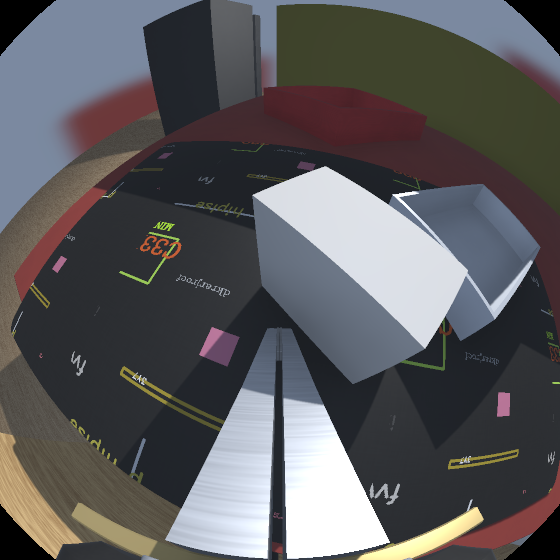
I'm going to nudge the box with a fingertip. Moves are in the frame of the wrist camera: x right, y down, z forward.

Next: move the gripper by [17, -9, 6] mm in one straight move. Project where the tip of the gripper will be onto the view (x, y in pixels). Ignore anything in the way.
[306, 315]

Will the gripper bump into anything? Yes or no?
Yes
